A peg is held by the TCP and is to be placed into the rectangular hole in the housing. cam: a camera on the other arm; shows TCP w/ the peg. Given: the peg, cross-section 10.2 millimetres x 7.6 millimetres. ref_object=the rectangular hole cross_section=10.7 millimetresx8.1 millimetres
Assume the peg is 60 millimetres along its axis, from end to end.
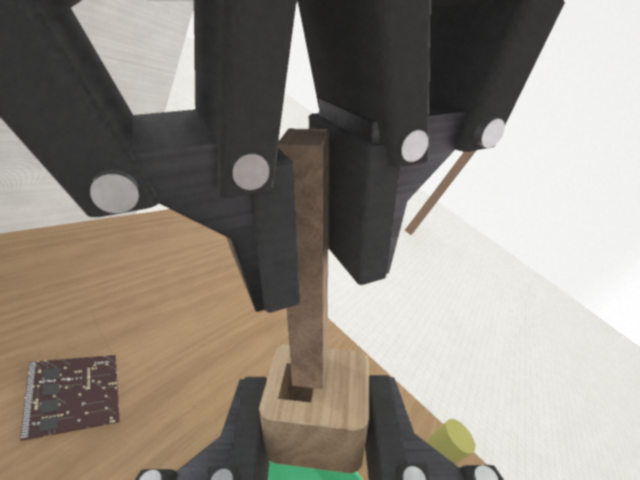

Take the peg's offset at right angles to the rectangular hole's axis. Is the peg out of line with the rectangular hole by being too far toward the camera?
No
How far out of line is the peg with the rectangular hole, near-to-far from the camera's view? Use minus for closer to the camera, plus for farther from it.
+3 mm
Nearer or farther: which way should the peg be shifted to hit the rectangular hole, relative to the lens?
Nearer
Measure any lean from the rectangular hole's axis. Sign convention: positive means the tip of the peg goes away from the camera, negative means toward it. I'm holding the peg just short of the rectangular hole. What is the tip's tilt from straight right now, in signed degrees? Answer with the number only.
2
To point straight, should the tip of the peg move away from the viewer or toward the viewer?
toward
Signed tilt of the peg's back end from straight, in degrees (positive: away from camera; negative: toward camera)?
-2°
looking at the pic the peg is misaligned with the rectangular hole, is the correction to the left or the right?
to the left
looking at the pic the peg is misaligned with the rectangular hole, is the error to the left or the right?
to the right
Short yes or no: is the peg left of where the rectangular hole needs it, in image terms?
No
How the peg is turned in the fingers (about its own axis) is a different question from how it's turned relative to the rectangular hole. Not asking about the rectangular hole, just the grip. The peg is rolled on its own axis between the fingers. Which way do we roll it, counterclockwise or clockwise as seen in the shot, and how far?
Counterclockwise, 31°
